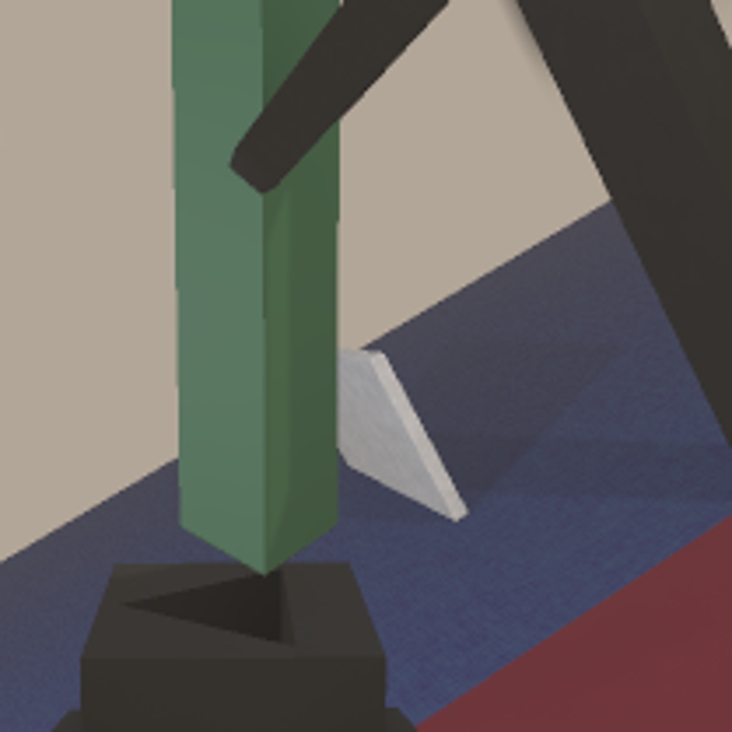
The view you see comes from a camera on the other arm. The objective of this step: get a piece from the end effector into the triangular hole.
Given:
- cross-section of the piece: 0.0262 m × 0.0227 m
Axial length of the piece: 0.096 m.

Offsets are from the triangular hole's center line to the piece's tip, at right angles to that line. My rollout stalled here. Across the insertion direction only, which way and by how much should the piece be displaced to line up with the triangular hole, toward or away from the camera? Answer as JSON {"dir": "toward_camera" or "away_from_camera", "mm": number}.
{"dir": "away_from_camera", "mm": 5.4}
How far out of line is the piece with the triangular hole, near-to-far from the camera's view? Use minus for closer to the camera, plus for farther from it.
-5.4 mm
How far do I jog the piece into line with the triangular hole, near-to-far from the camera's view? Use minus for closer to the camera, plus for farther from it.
+5.4 mm
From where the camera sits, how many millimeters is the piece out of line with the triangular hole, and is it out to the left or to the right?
4.7 mm, to the right
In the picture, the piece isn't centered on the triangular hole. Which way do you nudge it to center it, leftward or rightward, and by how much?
Leftward, 4.7 mm
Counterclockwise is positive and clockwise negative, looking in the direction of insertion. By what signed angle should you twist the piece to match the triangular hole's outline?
+30°
